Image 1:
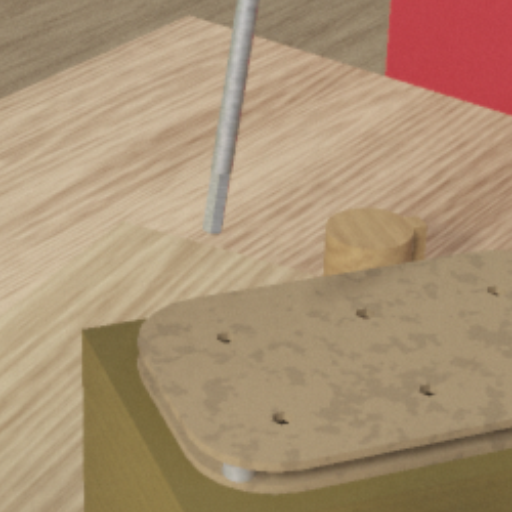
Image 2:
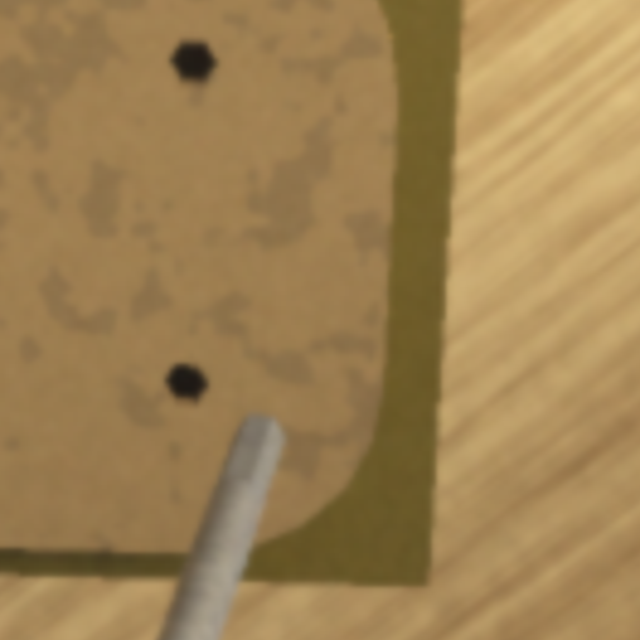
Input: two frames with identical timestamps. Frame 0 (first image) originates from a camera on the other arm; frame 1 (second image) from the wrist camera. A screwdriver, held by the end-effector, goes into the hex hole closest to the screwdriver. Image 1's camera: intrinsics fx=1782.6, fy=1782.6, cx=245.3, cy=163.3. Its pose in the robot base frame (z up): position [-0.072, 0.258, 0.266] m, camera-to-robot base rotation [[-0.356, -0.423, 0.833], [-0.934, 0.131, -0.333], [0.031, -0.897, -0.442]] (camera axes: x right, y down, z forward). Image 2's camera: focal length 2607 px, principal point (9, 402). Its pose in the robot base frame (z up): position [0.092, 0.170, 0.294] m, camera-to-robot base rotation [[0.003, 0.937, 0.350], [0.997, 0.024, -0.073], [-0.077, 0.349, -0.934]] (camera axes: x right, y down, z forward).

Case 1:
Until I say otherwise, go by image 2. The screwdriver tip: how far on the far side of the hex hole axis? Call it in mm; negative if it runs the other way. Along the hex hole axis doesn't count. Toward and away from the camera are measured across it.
-5.0
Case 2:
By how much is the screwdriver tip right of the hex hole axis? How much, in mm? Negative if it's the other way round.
5.2
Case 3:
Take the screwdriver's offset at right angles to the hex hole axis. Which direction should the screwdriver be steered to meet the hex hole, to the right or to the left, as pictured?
It should be steered to the left.
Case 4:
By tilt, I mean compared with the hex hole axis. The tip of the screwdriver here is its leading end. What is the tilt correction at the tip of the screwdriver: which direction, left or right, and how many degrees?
Left, 9.1°
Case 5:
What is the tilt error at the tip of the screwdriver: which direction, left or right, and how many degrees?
Right, 9.1°
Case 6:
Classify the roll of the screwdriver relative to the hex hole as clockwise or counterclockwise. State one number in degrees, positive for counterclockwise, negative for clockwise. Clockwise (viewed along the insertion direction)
0.0
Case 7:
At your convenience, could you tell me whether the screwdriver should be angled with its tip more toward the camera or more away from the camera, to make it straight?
Away
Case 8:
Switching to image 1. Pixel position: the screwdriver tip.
(211, 230)
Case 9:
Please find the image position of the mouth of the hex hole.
(227, 337)
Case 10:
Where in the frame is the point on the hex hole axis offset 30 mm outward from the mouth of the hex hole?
(232, 172)
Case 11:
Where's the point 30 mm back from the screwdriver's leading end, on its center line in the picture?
(241, 43)
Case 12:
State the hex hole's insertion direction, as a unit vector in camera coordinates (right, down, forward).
[-0.03, 0.90, 0.44]
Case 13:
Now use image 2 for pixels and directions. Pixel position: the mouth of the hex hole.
(185, 384)
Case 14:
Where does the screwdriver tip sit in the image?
(260, 434)
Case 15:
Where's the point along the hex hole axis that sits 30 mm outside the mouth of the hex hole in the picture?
(179, 547)
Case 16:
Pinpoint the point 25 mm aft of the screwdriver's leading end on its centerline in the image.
(195, 619)
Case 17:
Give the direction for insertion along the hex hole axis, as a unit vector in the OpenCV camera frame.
[0.08, -0.35, 0.93]
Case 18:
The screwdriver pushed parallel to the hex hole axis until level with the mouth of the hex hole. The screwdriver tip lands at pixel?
(256, 319)
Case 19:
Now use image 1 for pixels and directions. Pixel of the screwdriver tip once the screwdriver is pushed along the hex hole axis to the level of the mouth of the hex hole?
(208, 359)
